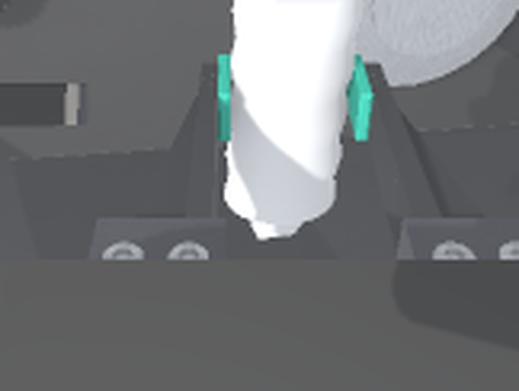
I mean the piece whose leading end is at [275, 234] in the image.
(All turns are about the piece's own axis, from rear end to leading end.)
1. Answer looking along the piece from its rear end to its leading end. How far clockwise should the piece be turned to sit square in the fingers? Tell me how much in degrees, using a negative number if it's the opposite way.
+13.0
